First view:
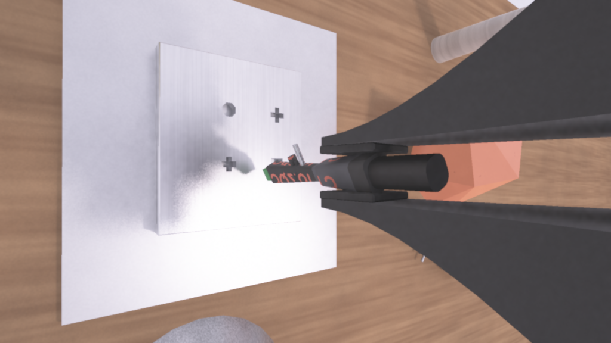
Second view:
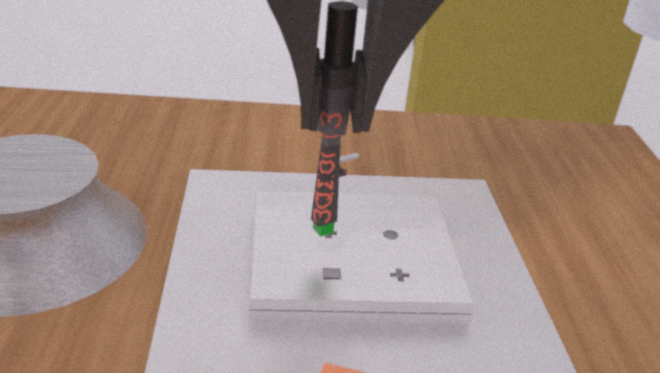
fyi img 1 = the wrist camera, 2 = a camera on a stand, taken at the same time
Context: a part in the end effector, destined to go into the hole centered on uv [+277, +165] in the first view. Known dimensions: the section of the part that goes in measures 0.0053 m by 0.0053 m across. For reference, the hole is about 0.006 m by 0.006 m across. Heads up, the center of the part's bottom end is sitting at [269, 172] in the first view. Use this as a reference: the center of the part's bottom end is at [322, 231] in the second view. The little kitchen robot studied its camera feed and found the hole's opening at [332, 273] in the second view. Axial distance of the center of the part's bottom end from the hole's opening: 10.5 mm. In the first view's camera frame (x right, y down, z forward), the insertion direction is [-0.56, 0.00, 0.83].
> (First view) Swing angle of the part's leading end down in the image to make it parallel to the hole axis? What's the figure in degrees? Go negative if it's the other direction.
0.0
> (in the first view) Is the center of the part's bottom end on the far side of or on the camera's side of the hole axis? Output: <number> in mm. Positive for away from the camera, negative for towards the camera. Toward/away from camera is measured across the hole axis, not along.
-9.6
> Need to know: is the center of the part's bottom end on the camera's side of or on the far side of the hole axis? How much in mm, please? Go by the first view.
camera's side, 9.6 mm
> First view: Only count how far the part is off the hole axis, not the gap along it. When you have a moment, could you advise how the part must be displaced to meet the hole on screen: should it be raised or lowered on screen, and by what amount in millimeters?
Raised, 3.1 mm
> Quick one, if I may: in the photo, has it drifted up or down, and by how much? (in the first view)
Down, 3.1 mm
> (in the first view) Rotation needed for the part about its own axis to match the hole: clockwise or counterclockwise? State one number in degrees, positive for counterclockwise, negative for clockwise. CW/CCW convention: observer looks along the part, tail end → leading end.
-26.8
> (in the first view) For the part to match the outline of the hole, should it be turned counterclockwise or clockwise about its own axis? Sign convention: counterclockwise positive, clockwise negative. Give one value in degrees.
-26.8
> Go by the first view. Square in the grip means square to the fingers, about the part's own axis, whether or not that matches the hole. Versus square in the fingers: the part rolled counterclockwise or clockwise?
counterclockwise
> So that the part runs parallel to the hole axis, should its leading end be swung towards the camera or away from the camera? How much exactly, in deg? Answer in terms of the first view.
0.0°
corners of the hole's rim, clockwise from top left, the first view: [271, 158], [282, 158], [282, 171], [271, 171]
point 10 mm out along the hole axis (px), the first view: [288, 164]
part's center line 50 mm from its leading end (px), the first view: [351, 172]
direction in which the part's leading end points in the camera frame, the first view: [-0.56, 0.00, 0.83]
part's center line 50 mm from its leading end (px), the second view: [334, 95]
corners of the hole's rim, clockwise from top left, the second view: [322, 267], [340, 268], [341, 279], [323, 279]
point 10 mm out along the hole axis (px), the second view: [334, 249]
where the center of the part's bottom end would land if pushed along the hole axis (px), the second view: [320, 255]
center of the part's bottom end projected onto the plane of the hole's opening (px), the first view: [258, 172]
